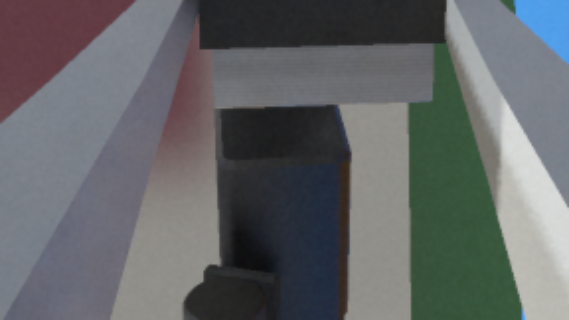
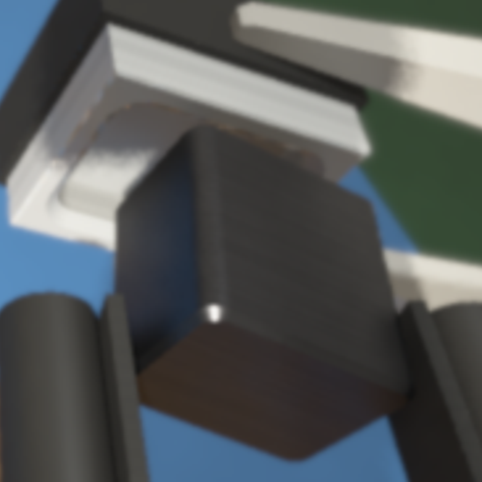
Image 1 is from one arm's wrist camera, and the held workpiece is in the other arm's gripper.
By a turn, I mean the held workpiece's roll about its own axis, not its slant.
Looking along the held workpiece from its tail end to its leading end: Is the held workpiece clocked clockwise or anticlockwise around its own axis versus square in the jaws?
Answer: Clockwise
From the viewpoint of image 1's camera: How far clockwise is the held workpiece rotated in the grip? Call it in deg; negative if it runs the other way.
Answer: -22
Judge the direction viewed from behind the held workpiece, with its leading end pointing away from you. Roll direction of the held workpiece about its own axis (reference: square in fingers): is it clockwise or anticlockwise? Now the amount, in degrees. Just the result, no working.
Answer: 22° clockwise
